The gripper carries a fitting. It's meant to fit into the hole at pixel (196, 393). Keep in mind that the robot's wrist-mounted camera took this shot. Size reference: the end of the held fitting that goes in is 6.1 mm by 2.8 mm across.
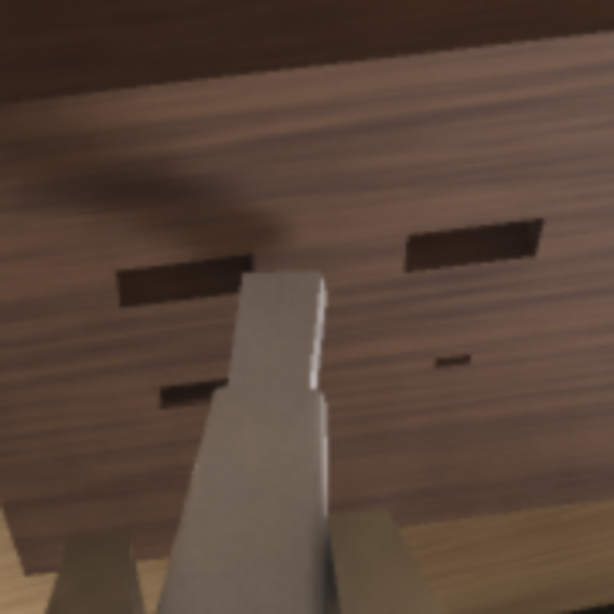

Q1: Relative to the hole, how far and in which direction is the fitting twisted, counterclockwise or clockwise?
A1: It's twisted 8° counterclockwise.

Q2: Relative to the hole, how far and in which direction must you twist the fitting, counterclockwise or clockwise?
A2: Twist it 8° clockwise.

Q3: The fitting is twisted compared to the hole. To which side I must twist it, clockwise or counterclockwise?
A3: Clockwise

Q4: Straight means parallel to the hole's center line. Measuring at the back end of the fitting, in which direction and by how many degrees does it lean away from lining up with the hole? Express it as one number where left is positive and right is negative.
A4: +14°

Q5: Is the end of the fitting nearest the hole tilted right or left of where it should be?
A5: right

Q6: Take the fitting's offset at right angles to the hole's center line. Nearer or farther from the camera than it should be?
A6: nearer

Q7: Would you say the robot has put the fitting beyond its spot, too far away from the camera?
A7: No

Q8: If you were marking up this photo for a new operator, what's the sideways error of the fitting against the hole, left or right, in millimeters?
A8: Right, 8.6 mm
